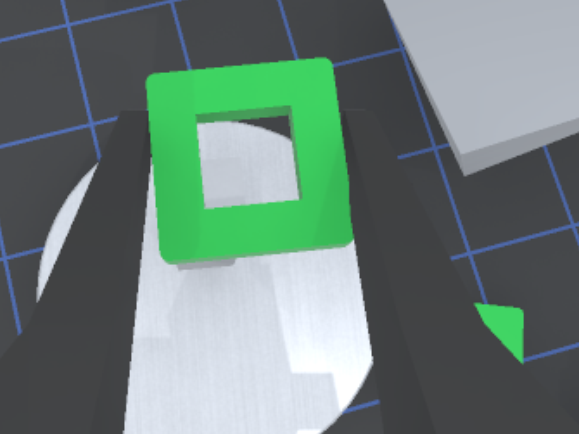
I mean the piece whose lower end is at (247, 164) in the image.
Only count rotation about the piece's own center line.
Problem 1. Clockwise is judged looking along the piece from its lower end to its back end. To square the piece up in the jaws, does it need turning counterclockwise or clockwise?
counterclockwise
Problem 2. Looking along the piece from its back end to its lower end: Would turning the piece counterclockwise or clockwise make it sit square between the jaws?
clockwise
